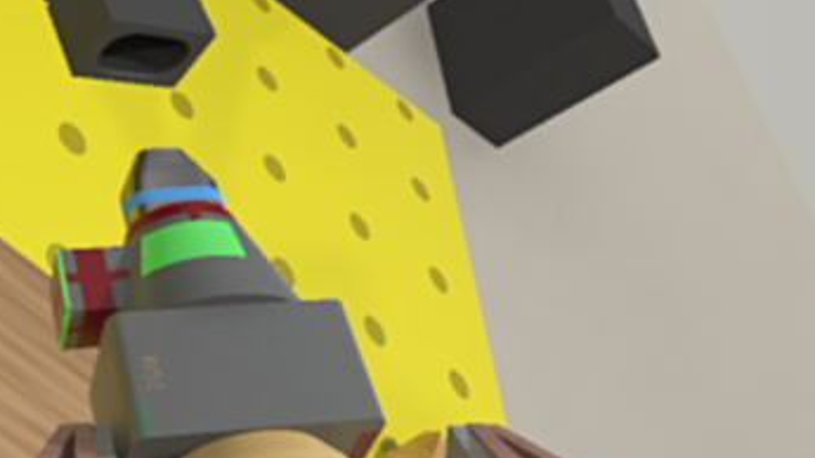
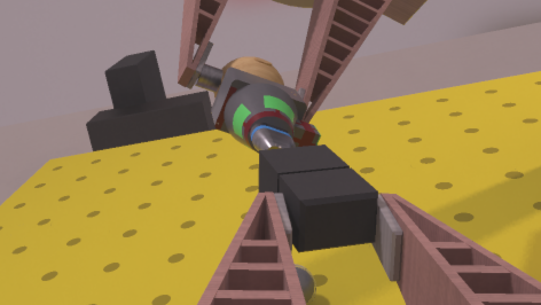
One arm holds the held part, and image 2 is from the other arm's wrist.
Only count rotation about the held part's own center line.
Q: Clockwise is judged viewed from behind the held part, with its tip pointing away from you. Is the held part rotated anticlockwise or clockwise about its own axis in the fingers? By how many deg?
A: Clockwise, 5.7°
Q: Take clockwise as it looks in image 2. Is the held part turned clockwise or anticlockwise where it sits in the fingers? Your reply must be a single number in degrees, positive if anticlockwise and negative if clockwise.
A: 5.7
